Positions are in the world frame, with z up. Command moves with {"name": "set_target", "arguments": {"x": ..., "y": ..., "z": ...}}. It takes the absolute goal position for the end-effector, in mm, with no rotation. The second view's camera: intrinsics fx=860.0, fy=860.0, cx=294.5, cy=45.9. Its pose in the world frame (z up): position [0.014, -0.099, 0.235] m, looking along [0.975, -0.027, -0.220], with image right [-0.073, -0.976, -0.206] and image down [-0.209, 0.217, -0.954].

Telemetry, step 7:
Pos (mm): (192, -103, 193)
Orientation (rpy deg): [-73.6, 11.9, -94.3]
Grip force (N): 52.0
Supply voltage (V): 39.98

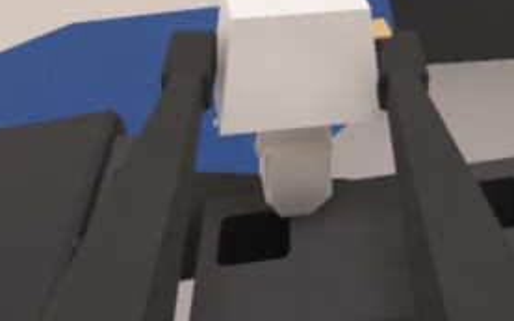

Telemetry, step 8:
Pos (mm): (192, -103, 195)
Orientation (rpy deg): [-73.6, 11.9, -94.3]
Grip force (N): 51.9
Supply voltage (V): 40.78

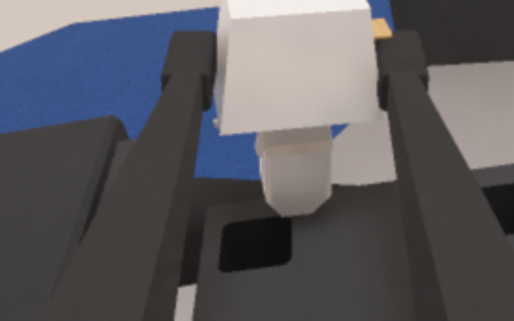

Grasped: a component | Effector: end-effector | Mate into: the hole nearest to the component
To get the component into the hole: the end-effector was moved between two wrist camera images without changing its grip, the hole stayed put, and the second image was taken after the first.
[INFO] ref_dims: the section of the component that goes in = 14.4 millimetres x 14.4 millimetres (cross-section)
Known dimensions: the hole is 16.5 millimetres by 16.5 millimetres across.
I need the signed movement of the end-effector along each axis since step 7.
(0, 0, 2)

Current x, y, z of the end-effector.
(192, -103, 195)
